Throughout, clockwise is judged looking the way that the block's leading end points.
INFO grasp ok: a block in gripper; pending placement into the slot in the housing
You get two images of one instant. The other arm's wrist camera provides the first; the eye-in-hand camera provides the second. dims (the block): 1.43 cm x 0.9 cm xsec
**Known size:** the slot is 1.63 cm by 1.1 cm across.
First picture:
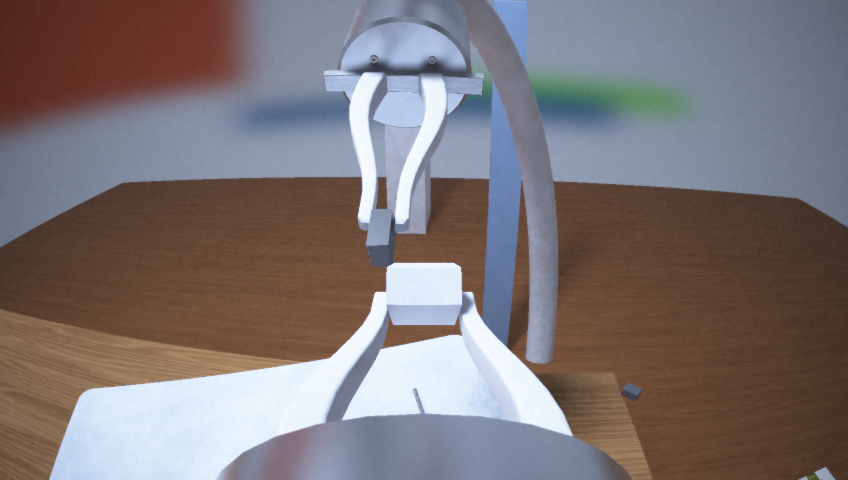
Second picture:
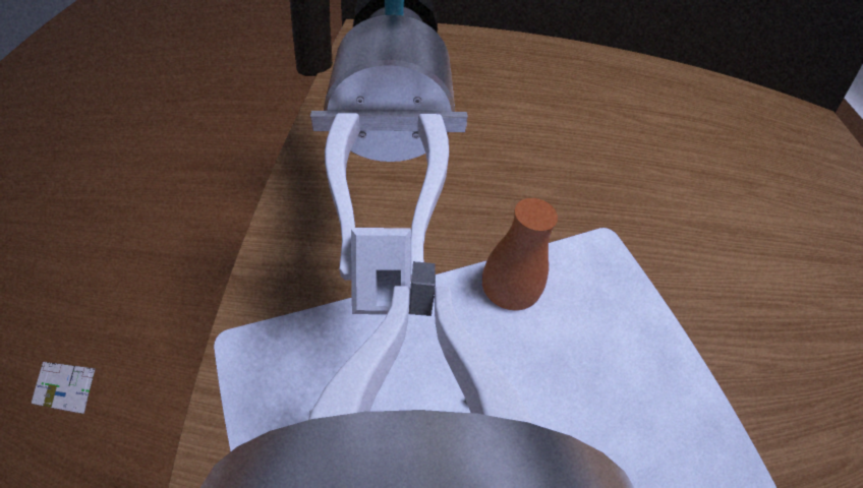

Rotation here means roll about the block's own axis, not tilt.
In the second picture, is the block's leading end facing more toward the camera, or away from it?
Away
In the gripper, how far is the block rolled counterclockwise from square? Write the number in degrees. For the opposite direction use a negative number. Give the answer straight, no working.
-5
